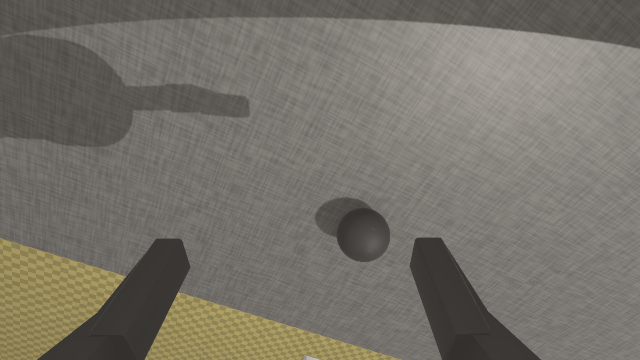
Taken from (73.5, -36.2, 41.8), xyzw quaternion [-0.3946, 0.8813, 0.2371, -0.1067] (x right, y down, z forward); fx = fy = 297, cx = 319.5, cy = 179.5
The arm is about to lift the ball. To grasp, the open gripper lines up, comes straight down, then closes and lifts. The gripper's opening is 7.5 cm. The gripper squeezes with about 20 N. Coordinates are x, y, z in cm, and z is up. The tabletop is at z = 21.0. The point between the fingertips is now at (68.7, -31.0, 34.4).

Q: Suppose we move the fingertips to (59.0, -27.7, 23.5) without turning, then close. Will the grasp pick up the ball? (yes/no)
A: yes

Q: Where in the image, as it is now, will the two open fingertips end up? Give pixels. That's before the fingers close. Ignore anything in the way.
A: (314, 242) and (407, 242)

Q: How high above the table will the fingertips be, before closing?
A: 2.5 cm
